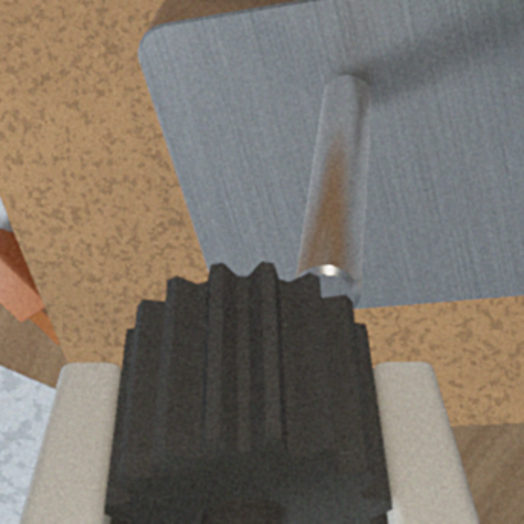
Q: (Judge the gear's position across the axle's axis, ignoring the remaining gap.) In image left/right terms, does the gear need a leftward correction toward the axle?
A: No

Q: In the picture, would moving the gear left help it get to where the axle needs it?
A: No

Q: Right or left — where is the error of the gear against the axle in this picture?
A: Left

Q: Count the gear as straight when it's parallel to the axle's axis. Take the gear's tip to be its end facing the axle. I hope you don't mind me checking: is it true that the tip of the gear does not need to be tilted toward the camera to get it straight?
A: Yes

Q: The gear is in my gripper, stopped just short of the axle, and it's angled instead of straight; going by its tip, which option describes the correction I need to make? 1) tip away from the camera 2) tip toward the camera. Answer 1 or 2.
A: 1

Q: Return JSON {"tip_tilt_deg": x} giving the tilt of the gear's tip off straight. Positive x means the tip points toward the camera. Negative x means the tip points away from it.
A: {"tip_tilt_deg": 7}

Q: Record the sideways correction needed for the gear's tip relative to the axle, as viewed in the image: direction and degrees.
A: Right, 10°

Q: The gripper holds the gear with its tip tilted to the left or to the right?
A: The tip is tilted to the left.

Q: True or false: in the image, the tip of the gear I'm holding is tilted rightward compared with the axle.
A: False

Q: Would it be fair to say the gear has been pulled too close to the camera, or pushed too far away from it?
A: pulled

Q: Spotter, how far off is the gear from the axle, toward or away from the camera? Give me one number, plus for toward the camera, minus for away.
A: +5.8 mm
